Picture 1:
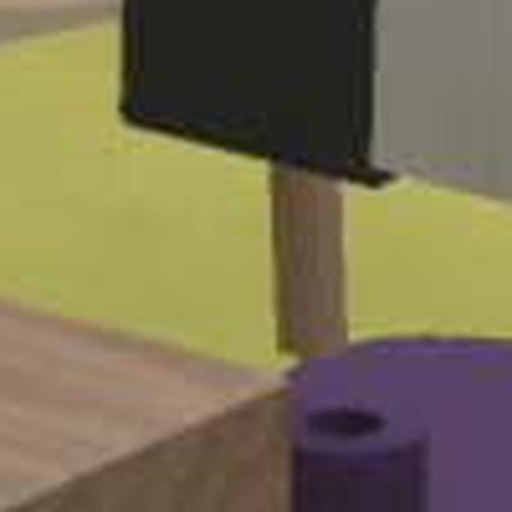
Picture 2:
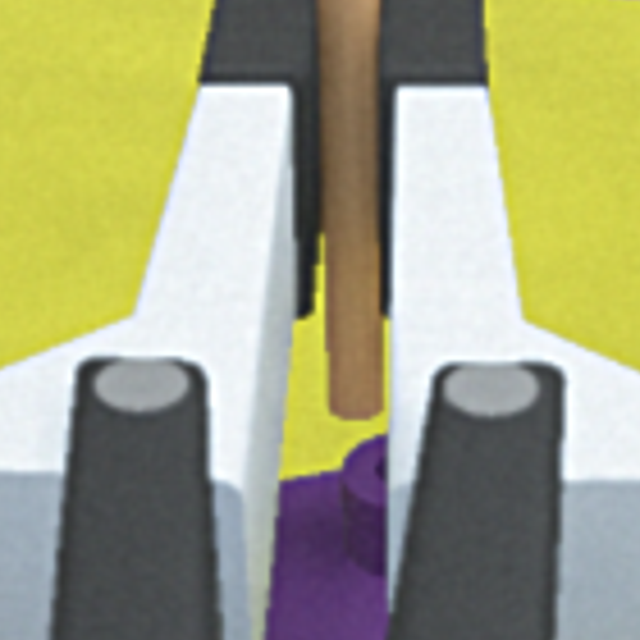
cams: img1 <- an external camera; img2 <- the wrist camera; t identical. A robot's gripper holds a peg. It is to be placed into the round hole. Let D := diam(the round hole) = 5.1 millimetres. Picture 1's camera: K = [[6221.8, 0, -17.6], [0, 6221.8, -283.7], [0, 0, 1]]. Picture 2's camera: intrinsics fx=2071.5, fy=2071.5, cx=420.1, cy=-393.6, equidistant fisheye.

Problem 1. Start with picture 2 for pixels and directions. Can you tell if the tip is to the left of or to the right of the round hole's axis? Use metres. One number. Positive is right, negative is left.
-0.0040
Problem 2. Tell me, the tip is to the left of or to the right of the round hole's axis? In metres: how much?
Left, 0.0040 m
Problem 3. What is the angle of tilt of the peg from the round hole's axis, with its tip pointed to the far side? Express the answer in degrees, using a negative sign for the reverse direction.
-3
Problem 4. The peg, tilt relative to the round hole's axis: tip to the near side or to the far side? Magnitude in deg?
Near side, 3 degrees
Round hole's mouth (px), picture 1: [344, 422]
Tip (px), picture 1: [312, 346]
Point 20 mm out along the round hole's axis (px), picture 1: [346, 120]
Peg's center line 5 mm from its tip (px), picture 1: [309, 269]
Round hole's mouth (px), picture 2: [408, 468]
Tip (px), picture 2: [355, 406]
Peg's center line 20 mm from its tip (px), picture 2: [351, 178]
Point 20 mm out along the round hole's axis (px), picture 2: [406, 256]
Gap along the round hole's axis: 0.0063 m
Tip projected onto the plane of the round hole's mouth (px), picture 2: [357, 469]
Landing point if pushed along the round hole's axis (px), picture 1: [312, 441]
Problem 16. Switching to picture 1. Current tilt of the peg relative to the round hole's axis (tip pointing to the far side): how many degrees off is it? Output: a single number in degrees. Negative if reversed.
-2
